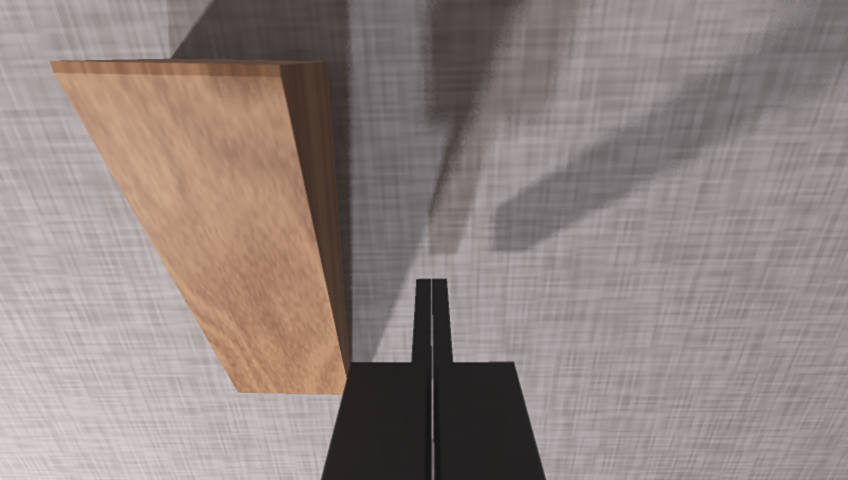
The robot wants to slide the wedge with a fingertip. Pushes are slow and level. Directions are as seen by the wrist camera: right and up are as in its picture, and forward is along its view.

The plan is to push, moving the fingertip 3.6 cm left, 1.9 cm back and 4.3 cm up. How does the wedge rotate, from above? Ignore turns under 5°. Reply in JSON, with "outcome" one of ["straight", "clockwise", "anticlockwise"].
{"outcome": "anticlockwise"}

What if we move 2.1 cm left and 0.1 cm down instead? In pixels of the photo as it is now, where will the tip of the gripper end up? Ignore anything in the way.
(358, 302)

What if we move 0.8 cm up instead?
(431, 271)
